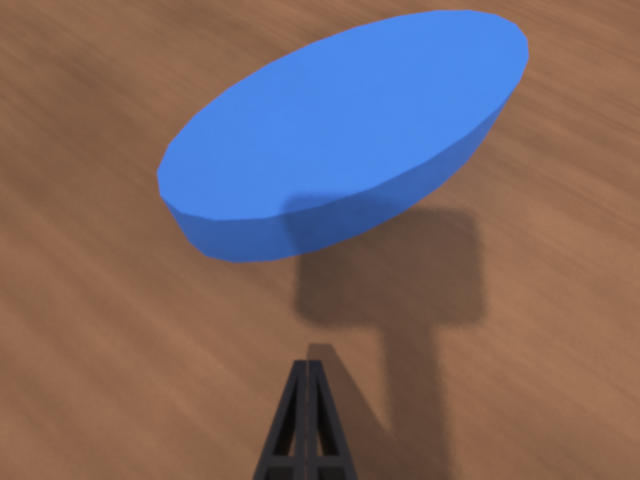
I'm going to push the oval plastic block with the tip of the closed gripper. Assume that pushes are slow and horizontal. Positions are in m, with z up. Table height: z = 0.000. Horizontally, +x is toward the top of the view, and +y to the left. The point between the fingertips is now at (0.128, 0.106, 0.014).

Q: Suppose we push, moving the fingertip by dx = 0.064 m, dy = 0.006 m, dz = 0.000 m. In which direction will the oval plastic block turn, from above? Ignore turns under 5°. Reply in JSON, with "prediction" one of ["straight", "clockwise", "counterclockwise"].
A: {"prediction": "clockwise"}

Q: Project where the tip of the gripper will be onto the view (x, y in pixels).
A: (293, 174)
